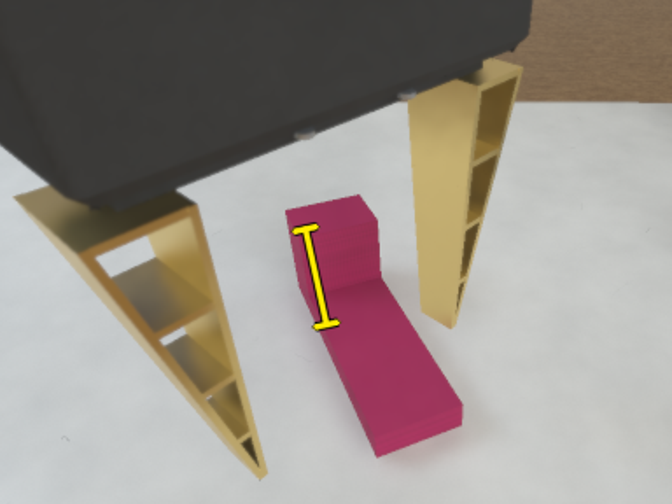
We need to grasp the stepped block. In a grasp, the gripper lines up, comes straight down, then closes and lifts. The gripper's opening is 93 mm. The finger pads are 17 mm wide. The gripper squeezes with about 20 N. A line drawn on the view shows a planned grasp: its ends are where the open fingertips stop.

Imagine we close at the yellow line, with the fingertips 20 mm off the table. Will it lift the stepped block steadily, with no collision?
Yes.
